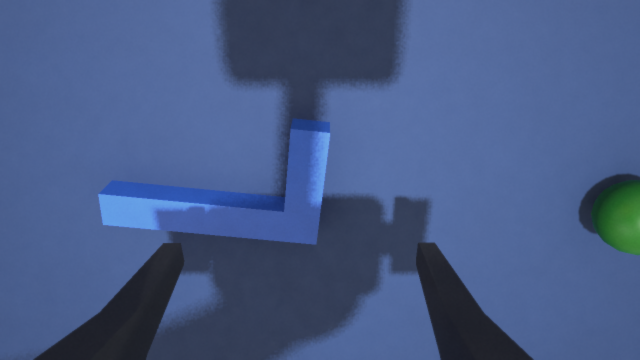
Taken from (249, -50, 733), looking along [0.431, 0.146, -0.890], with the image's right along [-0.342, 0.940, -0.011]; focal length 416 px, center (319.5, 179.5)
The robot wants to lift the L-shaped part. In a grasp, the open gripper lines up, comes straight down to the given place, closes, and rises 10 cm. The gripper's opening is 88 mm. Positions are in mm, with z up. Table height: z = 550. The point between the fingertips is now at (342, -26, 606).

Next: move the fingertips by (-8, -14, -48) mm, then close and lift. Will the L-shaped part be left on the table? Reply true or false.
false

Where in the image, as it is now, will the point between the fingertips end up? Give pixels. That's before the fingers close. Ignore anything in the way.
(282, 168)

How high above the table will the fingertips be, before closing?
8 mm

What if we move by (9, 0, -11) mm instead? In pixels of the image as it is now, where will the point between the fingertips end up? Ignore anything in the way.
(293, 252)
